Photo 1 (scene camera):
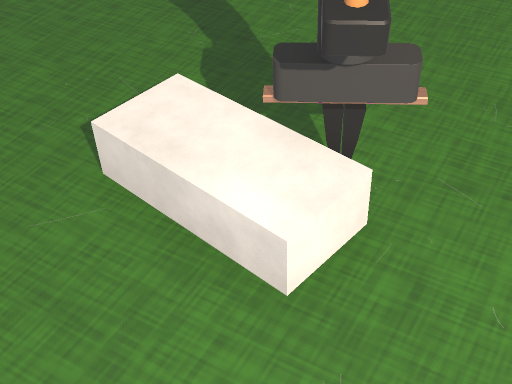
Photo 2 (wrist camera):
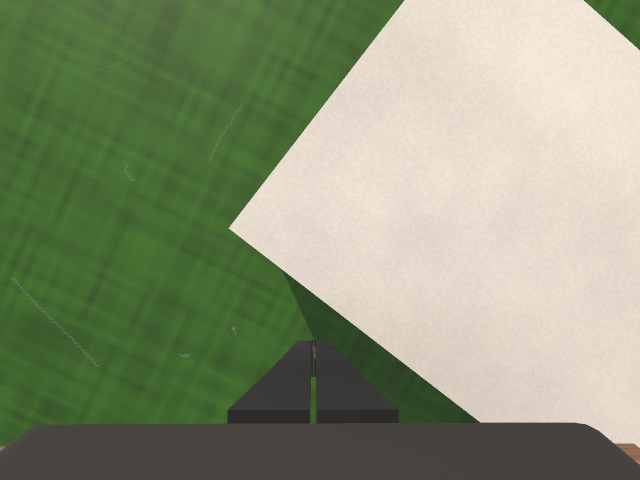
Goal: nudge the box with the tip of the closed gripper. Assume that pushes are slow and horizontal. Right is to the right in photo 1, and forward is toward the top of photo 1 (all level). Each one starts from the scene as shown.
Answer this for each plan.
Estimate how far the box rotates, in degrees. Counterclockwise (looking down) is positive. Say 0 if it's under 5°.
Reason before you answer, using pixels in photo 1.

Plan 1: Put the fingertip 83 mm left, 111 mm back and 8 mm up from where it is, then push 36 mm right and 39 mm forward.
Center of mass: (226, 171)
Path: (226, 273) to (280, 229)
Looking along the push, its line passes 70 mm right of the center of mass.
Pushing on the right turns it counterclockwise.
Answer: 16

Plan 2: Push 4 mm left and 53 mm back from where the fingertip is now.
Center of mass: (226, 171)
Path: (339, 170) to (340, 218)
Looking along the push, its line passes 86 mm left of the center of mass.
Pushing on the left turns it clockwise.
Answer: -15

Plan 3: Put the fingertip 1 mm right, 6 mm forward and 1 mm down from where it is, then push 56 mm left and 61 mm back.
Center of mass: (226, 171)
Path: (339, 166) to (269, 222)
Looking along the push, its line passes 53 mm left of the center of mass.
Pushing on the left turns it clockwise.
Answer: -30

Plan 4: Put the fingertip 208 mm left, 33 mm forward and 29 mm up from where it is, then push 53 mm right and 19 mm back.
Center of mass: (226, 171)
Path: (73, 122) to (137, 135)
The line of the push goes through the center of mass.
That leaves almost no lever to turn it.
Answer: 0

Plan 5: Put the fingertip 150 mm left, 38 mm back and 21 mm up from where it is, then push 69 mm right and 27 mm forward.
Center of mass: (226, 171)
Path: (135, 187) to (233, 161)
Looking along the push, its line passes 2 mm right of the center of mass.
That leaves almost no lever to turn it.
Answer: 0

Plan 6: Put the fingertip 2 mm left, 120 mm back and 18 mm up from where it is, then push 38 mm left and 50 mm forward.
Center of mass: (226, 171)
Path: (355, 271) to (291, 217)
Looking along the push, its line passes 1 mm right of the center of mass.
That leaves almost no lever to turn it.
Answer: 0
